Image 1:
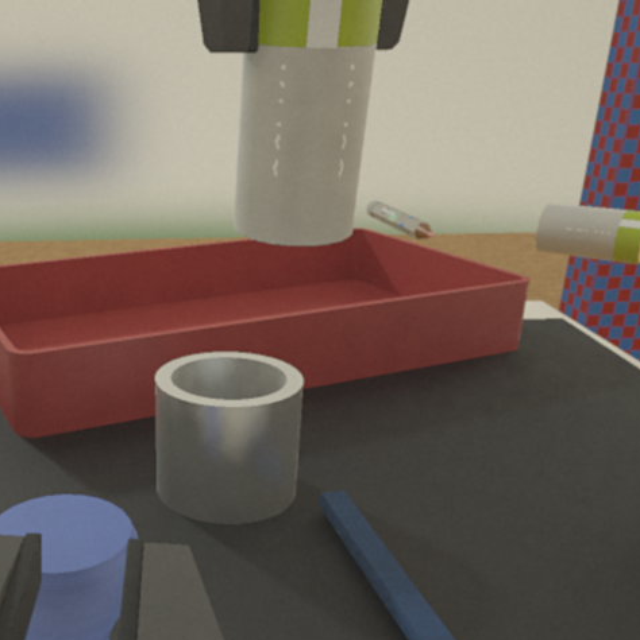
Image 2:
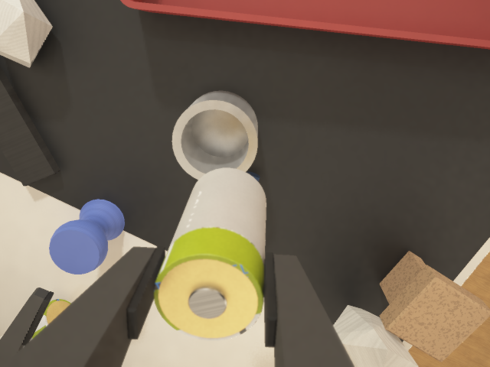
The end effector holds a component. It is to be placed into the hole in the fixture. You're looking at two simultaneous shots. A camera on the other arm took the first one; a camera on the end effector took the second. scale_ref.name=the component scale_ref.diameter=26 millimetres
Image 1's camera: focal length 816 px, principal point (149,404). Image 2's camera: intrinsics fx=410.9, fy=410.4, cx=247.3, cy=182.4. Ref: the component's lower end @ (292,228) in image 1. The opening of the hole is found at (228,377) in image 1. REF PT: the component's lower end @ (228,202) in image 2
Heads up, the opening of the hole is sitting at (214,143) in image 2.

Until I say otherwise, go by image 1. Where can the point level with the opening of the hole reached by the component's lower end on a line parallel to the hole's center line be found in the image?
(283,385)
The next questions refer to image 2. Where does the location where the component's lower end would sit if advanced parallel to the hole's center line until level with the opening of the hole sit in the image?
(234,168)
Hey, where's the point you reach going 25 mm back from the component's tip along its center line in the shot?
(220,242)
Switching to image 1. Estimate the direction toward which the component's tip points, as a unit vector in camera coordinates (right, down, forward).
[0.00, 0.87, 0.49]
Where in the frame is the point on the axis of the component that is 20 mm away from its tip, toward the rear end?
(300,135)
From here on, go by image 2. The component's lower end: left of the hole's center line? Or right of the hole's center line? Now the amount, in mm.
11.1 mm right
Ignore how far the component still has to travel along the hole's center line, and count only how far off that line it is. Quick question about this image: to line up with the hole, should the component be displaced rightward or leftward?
It should be displaced leftward.
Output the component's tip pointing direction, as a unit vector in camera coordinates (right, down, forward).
[0.05, -0.42, 0.91]
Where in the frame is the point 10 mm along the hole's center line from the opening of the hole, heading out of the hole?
(212,149)
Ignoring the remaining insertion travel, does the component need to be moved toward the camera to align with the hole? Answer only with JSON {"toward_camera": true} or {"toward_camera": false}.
{"toward_camera": true}
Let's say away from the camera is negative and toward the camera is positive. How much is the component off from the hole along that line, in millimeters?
-8.5 mm
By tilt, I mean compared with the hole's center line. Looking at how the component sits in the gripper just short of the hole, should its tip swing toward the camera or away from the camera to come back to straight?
Its tip should swing 6° away from the camera.
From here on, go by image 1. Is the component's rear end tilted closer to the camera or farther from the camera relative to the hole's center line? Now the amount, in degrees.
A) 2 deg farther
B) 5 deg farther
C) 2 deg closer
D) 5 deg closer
D
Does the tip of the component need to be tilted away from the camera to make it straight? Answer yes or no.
no
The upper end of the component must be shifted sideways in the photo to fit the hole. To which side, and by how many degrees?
Left, 2°
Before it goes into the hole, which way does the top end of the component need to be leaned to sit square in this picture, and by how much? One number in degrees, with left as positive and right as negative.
2°
